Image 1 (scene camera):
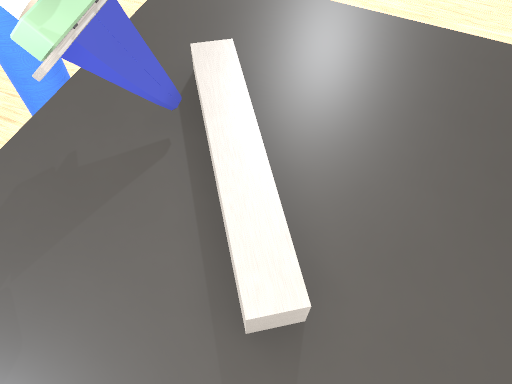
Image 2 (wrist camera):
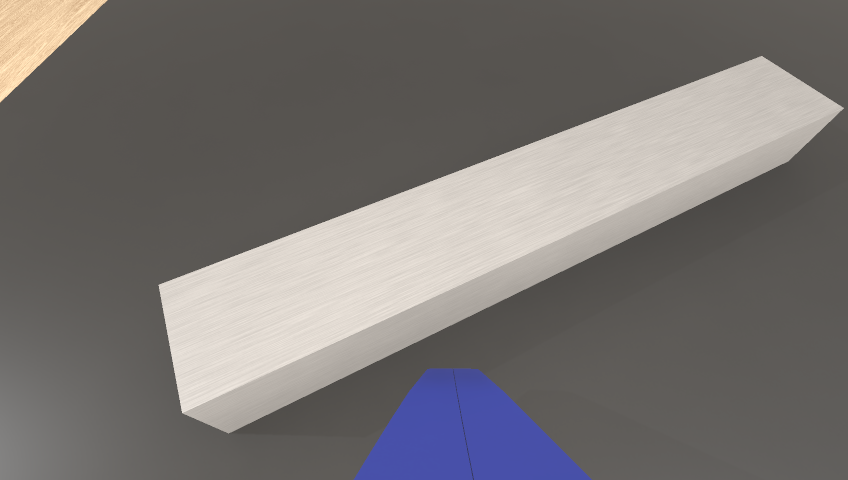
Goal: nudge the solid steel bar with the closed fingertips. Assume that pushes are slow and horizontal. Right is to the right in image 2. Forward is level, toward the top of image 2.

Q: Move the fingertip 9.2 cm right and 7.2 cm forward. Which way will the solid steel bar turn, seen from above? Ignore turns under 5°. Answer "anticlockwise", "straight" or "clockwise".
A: straight
